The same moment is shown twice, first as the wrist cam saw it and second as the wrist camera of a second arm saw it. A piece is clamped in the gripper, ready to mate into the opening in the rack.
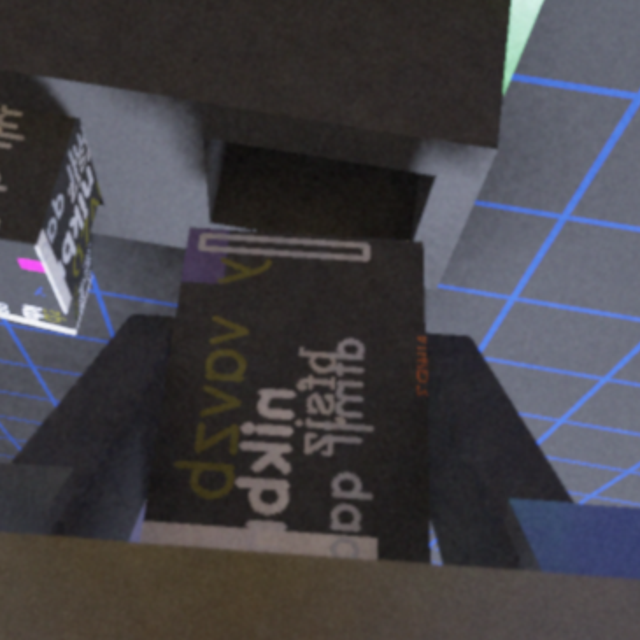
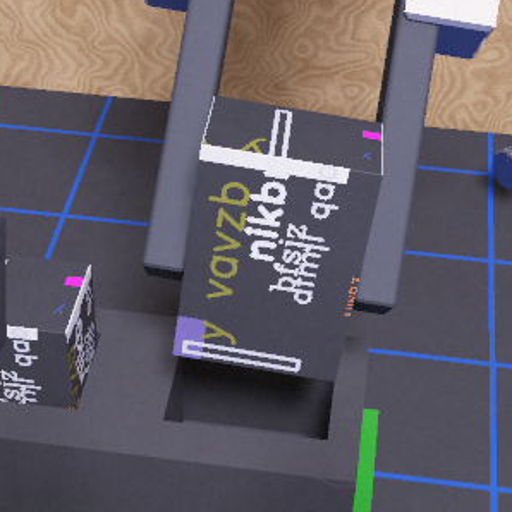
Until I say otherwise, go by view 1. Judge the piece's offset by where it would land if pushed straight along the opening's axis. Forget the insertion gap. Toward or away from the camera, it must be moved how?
Away from the camera
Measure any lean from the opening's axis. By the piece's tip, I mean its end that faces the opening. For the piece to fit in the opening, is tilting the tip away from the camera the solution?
No
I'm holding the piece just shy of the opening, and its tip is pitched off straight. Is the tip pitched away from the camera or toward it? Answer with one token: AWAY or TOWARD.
AWAY
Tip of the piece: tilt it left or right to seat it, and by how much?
Right by 5°
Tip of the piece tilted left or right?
Left
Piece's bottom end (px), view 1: (302, 281)
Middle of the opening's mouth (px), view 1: (313, 201)
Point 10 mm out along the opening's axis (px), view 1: (303, 252)
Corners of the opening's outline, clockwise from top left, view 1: (202, 137), (436, 175), (408, 256), (209, 223)
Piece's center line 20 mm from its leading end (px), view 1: (295, 388)
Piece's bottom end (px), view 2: (258, 337)
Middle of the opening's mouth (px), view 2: (252, 389)
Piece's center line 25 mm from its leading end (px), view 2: (275, 241)
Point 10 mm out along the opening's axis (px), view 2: (253, 358)
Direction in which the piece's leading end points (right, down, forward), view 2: [-0.13, 0.82, 0.56]
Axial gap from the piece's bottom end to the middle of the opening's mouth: 15.7 mm
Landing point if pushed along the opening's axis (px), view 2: (255, 386)
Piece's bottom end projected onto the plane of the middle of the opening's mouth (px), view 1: (318, 199)
